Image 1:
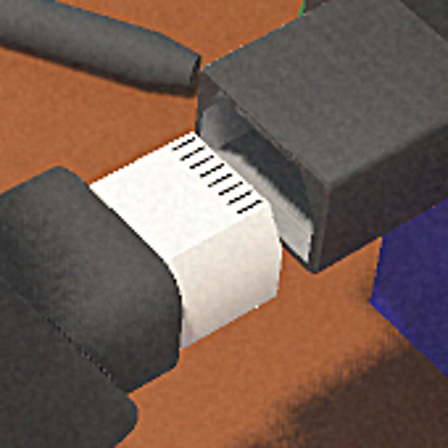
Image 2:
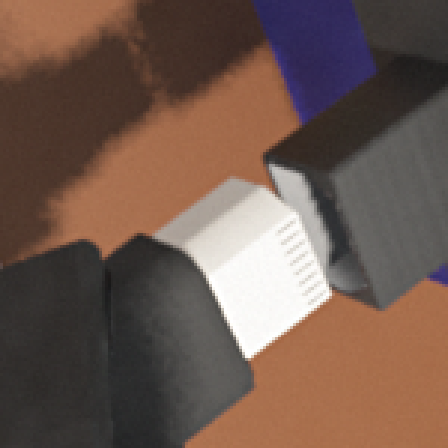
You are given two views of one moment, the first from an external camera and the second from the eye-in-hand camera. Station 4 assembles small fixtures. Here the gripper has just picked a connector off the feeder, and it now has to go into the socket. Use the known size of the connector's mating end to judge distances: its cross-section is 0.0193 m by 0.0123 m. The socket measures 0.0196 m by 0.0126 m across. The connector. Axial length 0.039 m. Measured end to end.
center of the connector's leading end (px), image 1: (228, 205)
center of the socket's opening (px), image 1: (256, 172)
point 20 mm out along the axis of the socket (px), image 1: (114, 250)
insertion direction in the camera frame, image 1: [0.78, -0.45, 0.44]
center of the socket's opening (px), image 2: (320, 233)
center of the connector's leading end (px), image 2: (285, 243)
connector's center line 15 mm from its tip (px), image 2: (201, 306)
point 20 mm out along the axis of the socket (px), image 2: (206, 318)
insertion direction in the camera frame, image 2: [0.80, -0.56, 0.23]
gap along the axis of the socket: 3.8 mm
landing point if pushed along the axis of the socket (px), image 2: (306, 227)
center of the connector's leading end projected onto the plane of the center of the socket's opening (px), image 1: (254, 191)
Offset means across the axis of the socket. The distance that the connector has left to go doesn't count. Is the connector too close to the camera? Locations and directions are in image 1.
No.
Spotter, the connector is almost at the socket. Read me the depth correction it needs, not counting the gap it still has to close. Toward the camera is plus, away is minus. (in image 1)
+2.6 mm
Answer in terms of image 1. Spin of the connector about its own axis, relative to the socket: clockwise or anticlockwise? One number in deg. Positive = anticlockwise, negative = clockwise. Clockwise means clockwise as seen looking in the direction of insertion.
1
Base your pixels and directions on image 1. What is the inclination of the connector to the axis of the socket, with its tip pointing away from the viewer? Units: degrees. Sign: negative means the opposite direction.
1
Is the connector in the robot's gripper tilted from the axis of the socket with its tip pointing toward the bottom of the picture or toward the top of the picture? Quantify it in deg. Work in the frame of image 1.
0°
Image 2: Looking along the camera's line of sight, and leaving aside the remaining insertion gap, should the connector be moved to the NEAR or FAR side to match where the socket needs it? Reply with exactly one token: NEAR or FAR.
NEAR
